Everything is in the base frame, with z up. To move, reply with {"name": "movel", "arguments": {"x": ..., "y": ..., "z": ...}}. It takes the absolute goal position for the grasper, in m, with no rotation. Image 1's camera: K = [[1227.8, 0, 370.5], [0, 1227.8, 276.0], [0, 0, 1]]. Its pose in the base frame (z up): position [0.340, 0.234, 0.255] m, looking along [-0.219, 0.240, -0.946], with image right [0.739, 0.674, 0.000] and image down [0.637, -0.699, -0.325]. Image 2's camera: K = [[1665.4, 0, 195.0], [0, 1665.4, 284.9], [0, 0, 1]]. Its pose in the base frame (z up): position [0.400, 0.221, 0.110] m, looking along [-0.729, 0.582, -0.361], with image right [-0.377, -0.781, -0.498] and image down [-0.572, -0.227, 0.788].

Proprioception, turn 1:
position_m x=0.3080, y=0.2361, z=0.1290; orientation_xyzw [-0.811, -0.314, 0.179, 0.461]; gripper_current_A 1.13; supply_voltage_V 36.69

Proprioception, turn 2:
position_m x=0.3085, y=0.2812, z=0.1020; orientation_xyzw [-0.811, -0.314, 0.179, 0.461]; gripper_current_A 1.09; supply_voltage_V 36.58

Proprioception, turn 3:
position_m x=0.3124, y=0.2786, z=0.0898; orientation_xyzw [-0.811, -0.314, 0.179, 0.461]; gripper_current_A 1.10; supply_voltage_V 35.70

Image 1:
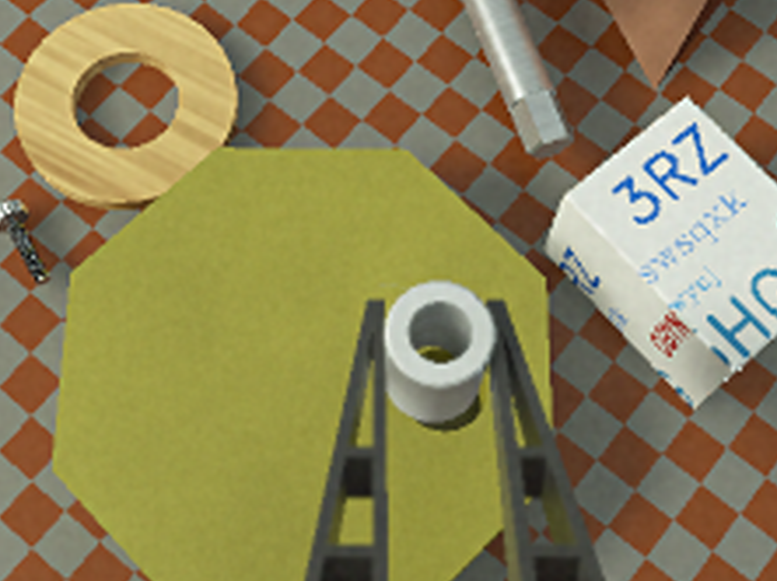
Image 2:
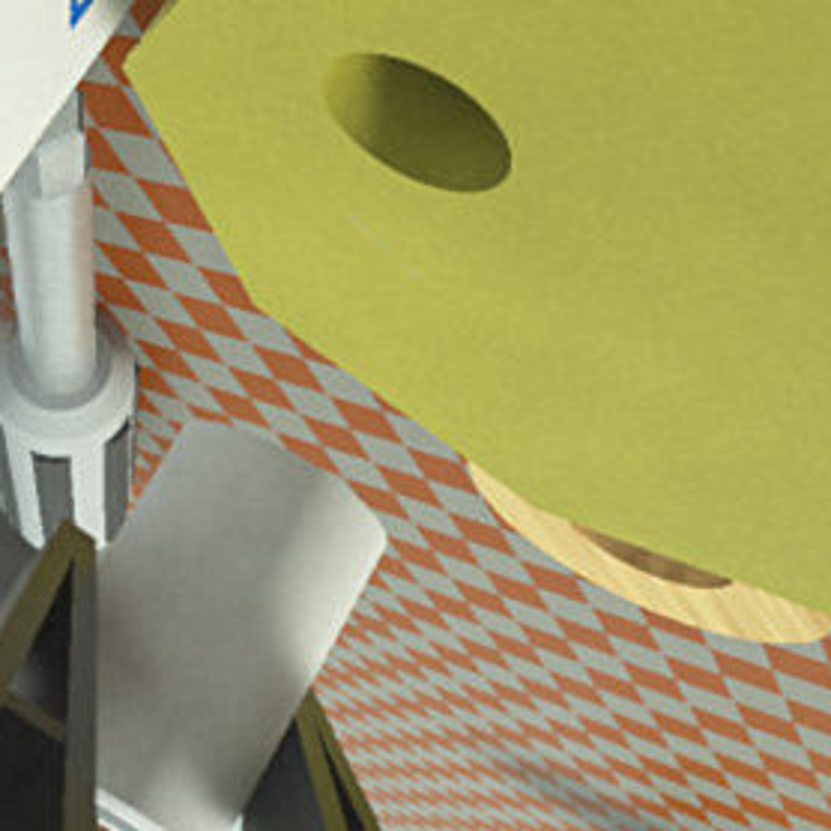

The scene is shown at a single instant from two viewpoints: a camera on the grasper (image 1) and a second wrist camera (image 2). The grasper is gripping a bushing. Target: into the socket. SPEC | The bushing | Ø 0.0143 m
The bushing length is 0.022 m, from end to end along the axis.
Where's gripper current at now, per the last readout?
1.10 A
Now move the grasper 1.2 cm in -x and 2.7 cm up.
{"name": "movel", "arguments": {"x": 0.3004, "y": 0.2786, "z": 0.1168}}
